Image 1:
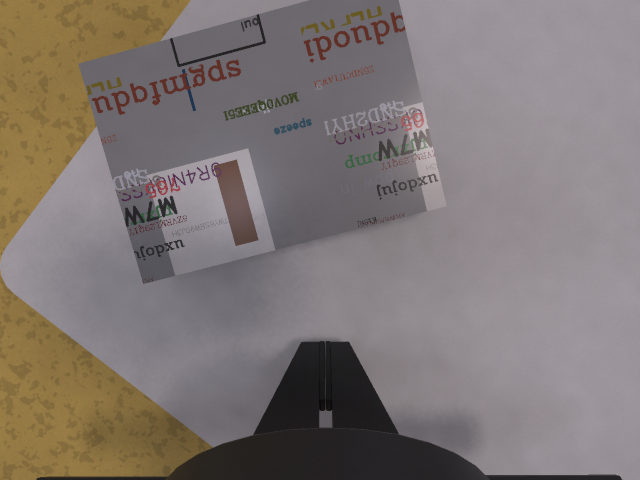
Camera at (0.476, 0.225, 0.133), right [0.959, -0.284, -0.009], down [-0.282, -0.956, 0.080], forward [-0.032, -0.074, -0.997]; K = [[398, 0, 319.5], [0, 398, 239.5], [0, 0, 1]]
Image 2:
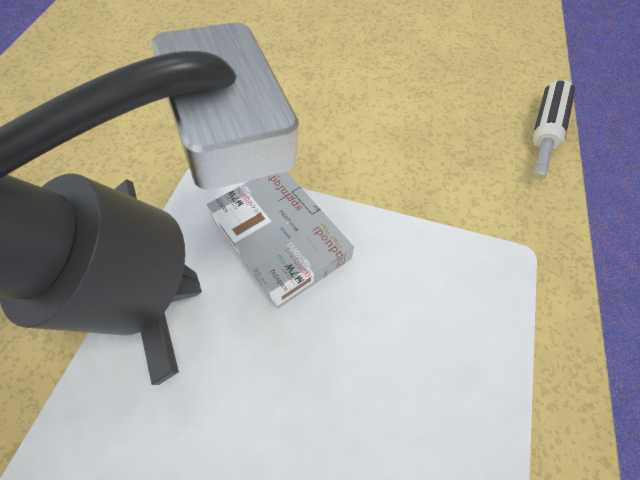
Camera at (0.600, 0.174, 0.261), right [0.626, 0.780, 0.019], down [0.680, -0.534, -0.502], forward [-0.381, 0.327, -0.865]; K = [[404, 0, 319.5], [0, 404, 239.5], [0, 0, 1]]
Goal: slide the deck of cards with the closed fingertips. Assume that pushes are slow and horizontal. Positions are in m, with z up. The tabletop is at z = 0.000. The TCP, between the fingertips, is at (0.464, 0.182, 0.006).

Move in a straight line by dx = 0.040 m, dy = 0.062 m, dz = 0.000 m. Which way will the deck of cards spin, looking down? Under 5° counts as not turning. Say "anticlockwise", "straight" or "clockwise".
anticlockwise

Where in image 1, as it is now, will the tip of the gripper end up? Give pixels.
(391, 124)

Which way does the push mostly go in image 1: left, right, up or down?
up

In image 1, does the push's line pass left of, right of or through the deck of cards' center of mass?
Right of it
